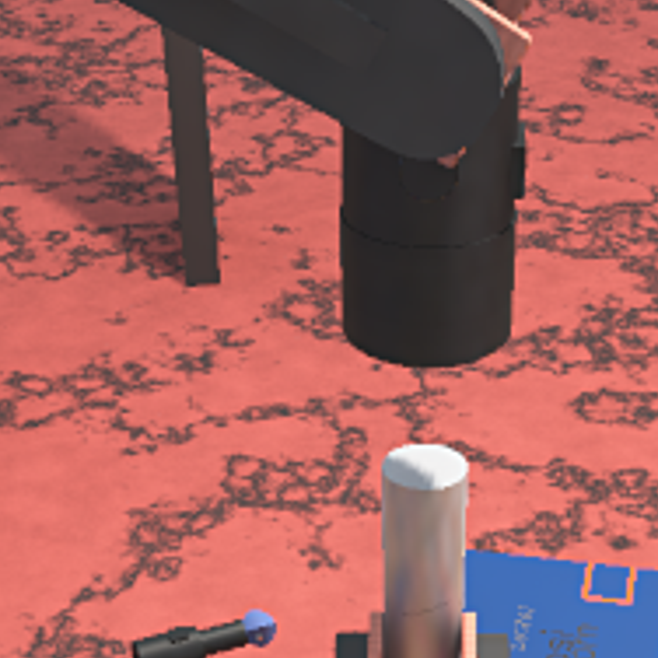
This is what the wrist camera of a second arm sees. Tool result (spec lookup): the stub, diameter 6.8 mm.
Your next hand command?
It's lined up and straight, so slide it straight on.
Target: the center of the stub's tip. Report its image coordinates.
(424, 466)
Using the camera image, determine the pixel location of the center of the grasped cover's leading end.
(426, 329)
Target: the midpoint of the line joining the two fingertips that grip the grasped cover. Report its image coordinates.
(500, 70)
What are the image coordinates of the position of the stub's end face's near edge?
(424, 489)
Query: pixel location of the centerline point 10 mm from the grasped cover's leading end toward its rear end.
(428, 200)
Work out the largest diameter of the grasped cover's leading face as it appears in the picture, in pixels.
169 px
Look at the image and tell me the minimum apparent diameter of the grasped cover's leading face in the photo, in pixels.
79 px
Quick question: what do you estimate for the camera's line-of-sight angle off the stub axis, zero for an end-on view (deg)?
58.2°
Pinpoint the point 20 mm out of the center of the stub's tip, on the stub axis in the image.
(428, 225)
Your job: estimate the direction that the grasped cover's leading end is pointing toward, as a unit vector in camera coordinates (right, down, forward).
[-0.02, 0.77, 0.64]
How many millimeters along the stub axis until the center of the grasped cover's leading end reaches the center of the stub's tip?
11.9 mm
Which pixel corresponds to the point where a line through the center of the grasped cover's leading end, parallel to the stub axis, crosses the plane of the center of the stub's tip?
(424, 466)
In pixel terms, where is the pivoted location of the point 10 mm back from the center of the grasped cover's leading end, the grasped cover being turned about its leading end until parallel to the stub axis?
(428, 200)
